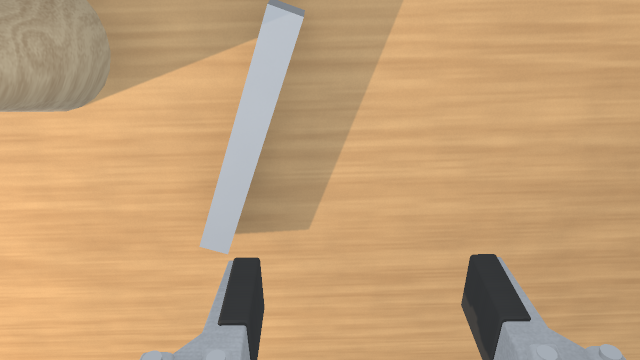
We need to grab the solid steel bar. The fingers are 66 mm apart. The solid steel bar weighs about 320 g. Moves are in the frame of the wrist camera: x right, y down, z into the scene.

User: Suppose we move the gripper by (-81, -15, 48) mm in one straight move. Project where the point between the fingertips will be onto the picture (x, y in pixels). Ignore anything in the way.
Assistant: (164, 222)

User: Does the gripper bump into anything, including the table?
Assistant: No.
